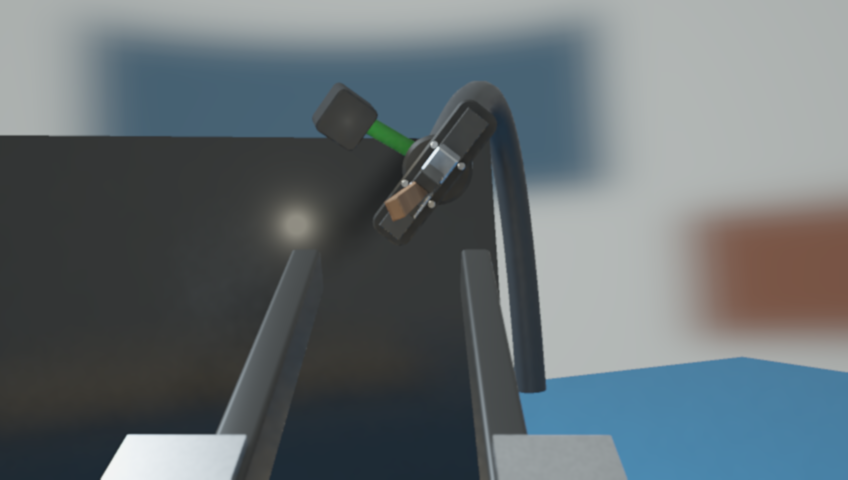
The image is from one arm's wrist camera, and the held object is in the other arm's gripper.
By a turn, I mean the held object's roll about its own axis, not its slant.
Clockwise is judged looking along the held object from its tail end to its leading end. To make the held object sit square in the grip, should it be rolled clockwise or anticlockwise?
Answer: clockwise

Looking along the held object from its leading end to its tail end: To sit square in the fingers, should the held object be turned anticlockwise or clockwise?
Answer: anticlockwise

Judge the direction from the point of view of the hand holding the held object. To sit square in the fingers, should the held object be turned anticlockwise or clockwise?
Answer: clockwise

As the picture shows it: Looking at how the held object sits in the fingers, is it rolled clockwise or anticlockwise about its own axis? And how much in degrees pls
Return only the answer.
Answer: 29° clockwise
